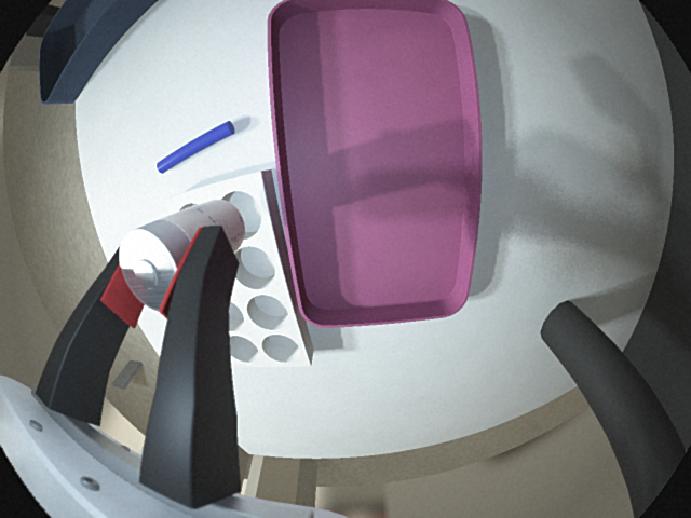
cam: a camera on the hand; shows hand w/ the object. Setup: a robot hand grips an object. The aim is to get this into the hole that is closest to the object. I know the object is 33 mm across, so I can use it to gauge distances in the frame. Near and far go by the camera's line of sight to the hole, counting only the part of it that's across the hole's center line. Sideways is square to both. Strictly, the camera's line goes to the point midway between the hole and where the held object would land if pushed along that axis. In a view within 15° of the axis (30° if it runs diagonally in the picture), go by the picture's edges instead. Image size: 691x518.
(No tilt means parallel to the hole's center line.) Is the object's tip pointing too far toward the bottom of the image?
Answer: Yes
